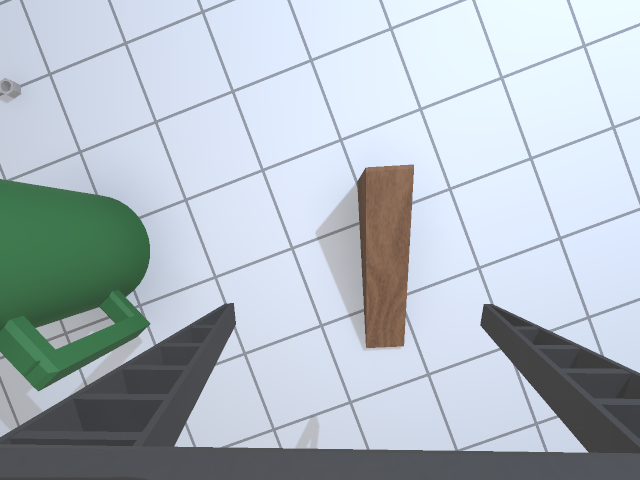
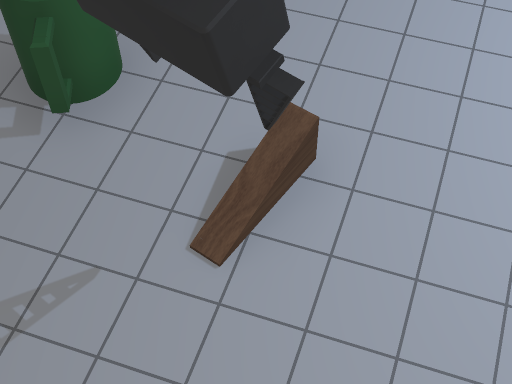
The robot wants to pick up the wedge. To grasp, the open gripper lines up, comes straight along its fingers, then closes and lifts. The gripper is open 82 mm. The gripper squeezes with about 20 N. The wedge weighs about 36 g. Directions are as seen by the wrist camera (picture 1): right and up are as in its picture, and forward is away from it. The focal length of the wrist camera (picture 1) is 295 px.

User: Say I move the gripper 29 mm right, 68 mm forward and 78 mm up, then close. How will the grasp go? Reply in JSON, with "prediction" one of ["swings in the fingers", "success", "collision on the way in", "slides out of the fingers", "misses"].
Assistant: {"prediction": "misses"}

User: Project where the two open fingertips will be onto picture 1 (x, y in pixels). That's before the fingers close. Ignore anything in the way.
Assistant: (320, 145) and (467, 143)
